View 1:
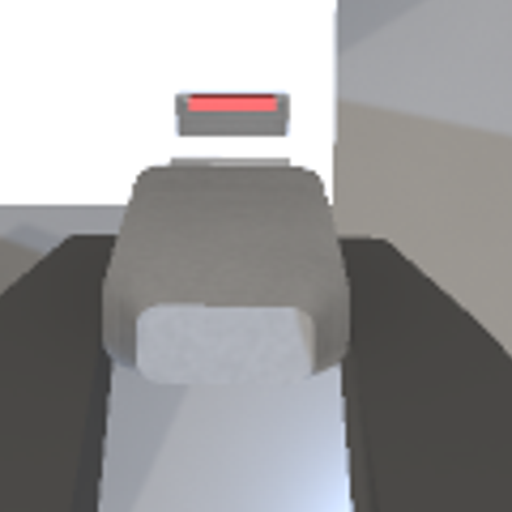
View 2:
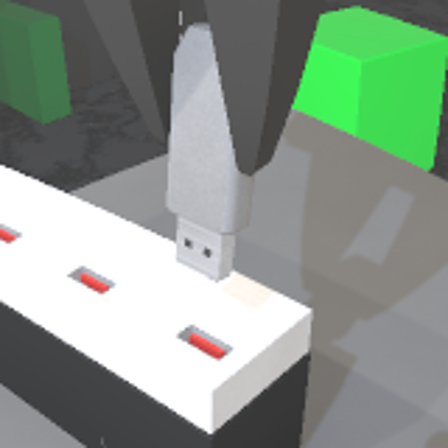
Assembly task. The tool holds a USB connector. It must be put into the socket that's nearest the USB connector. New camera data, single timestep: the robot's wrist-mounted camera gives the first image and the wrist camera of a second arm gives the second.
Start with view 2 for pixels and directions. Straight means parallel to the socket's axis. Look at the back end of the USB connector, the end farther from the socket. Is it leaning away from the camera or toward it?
Away

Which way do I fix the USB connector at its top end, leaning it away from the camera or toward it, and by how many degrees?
Toward the camera, 6°

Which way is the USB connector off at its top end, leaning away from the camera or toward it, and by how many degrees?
Away from the camera, 6°

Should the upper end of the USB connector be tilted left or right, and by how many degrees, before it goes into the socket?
Left, 5 degrees

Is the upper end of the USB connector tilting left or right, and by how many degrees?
Right, 5 degrees
